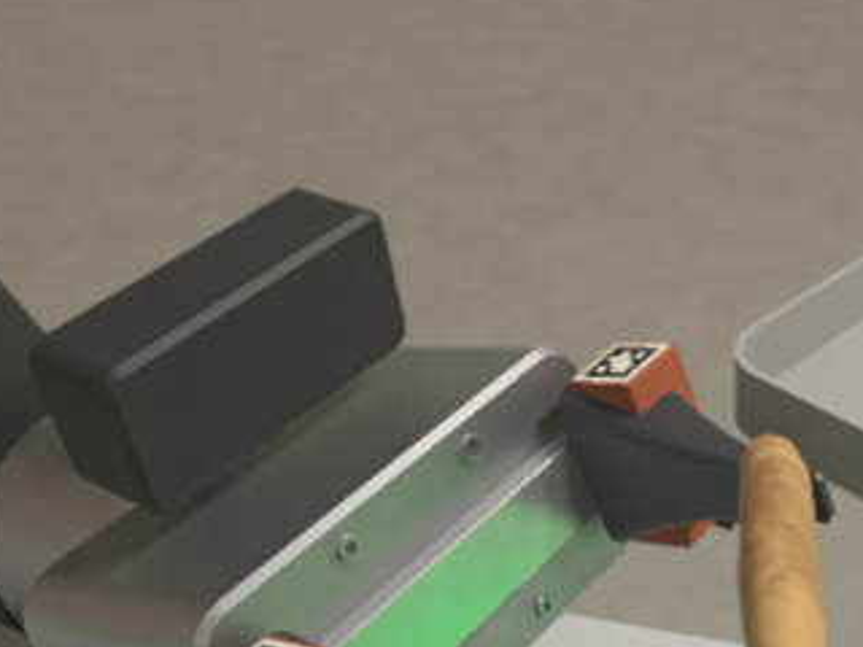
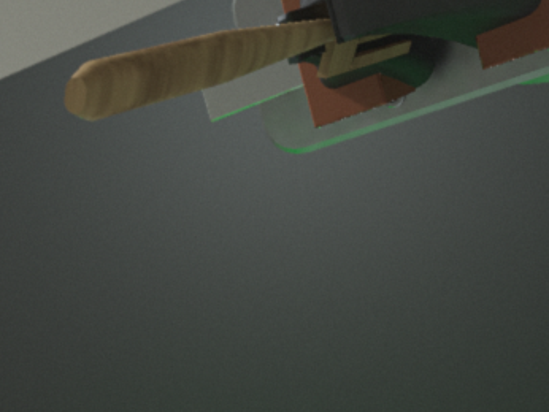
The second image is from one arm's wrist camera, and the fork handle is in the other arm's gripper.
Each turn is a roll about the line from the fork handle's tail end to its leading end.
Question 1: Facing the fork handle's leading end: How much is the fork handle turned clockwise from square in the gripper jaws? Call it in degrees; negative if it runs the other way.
30
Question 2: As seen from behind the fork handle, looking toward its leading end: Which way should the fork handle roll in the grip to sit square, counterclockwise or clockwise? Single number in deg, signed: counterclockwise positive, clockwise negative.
-30
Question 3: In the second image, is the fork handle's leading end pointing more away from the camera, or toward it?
Toward
